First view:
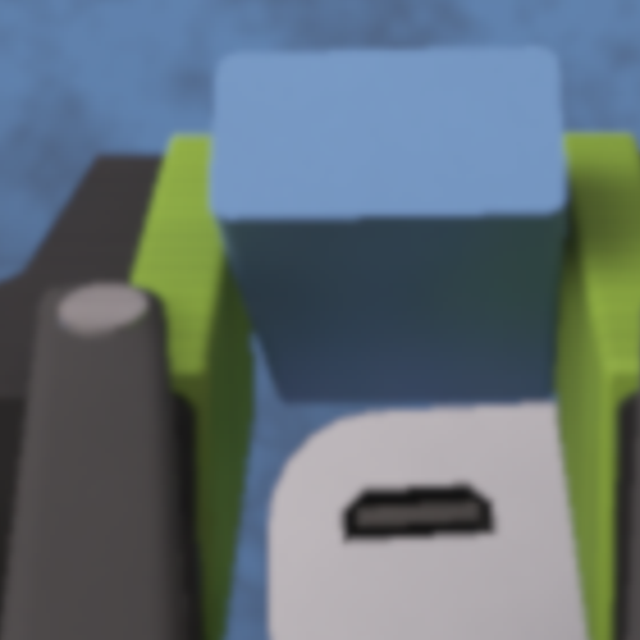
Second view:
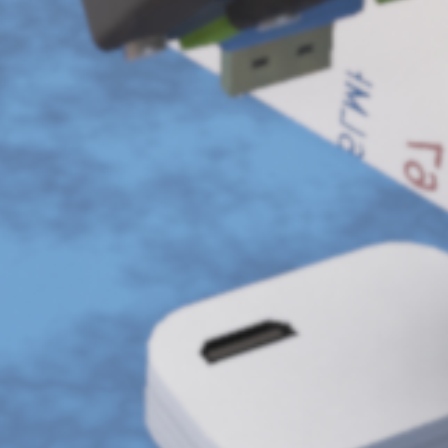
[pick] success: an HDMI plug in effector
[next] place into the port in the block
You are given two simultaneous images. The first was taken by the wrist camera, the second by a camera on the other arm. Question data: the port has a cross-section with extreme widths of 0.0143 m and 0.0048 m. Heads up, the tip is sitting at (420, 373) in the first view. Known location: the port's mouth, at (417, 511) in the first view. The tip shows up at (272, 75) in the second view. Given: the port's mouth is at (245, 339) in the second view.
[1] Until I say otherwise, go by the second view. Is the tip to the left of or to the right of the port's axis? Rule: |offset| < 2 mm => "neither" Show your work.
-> Tip at (272, 75), port at (245, 339)
Gap along the axis ≈ 42.9 mm
Pushed straight in, it lands at (246, 339)
Its miss has a component of 0.4 px to the right
Scale that way ≈ 7.54 px/mm
Offset = 0.4 / 7.54 = 0.1 mm
Answer: neither

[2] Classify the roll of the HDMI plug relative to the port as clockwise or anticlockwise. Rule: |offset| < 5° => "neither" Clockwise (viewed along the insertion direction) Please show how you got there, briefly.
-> Across its tip, its midline runs from (220, 90) to (322, 60)
Matched to the port, that would run from (222, 91) to (320, 59)
So it's rolled about 3° clockwise
Answer: neither
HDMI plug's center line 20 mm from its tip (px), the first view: (407, 283)
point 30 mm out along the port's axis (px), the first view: (419, 421)
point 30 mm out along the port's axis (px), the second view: (263, 160)
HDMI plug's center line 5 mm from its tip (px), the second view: (273, 41)
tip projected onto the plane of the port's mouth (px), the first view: (418, 512)
